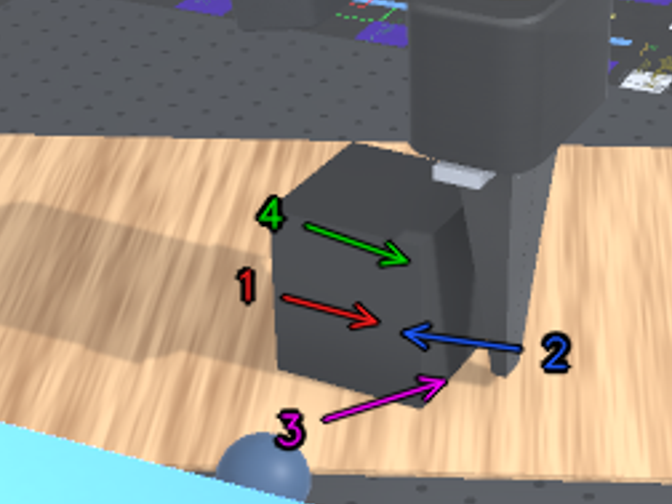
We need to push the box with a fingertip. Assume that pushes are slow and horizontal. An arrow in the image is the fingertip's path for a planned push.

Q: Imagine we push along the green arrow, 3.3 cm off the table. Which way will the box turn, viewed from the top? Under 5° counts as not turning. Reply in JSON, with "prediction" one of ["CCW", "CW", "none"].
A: {"prediction": "CW"}
